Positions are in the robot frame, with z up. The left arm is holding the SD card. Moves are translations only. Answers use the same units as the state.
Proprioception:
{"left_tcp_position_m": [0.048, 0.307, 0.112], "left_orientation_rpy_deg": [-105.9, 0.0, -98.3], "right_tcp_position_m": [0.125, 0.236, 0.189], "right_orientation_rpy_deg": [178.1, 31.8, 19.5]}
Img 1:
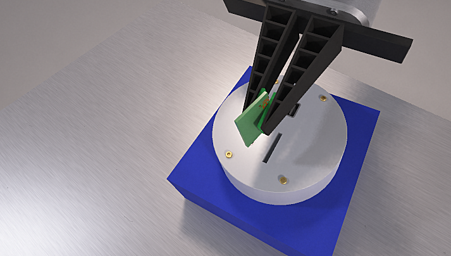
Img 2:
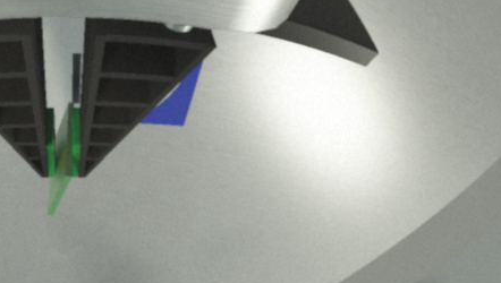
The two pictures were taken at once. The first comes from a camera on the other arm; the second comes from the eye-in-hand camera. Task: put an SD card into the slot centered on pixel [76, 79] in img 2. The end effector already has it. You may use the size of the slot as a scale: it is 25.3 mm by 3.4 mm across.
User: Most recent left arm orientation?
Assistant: [-105.9, 0.0, -98.3]
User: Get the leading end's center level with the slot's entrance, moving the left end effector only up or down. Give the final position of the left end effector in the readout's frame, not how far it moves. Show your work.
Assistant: Now at [0.048, 0.307, 0.112]
Move by [0.000, 0.000, -0.023]
x: 0.048 + 0.000 = 0.048
y: 0.307 + 0.000 = 0.307
z: 0.112 - 0.023 = 0.089
So: [0.048, 0.307, 0.089]
